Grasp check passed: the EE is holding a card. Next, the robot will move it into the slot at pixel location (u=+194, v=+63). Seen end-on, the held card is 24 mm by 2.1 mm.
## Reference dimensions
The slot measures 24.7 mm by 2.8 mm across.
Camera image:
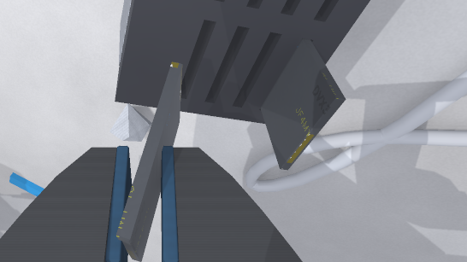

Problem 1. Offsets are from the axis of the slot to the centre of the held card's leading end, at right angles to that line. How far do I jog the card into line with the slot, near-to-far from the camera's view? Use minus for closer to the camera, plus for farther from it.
+0.7 mm
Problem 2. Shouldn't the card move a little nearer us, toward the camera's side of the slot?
No
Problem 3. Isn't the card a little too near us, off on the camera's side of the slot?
Yes
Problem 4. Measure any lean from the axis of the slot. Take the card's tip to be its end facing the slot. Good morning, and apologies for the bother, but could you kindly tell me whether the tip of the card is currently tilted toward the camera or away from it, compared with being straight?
Toward
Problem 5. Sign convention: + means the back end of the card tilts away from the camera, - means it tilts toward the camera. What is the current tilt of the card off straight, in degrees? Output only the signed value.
+12
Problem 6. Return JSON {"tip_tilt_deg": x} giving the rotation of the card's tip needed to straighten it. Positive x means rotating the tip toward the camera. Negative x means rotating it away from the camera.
{"tip_tilt_deg": -12}
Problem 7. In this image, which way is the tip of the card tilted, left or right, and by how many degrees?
Right, 18 degrees
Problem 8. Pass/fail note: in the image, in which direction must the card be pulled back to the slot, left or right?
Right
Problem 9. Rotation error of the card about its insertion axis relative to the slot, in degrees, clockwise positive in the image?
-12
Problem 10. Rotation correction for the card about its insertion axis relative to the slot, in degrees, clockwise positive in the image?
+12
